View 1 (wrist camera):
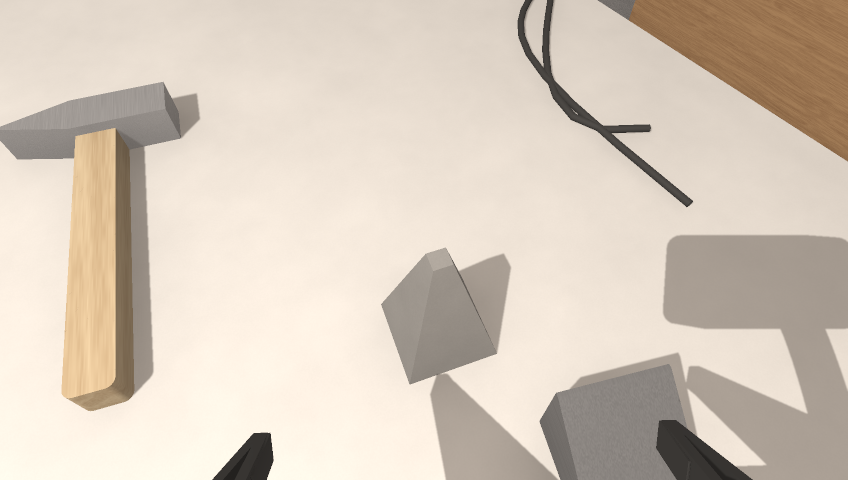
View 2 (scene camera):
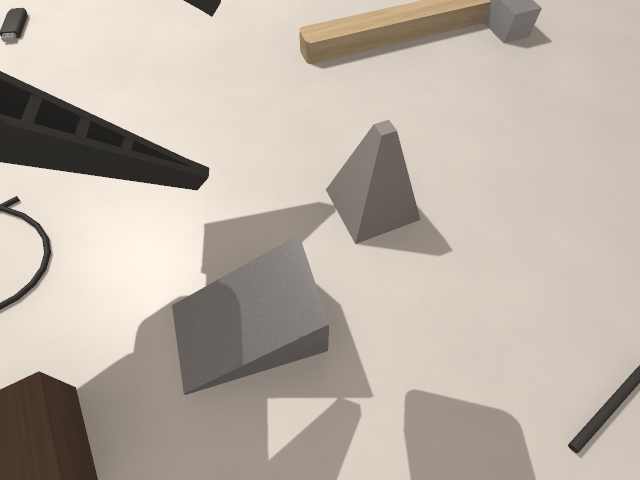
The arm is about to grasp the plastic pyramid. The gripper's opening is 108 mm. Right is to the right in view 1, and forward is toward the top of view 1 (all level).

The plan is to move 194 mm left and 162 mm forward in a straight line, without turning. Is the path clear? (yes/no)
yes
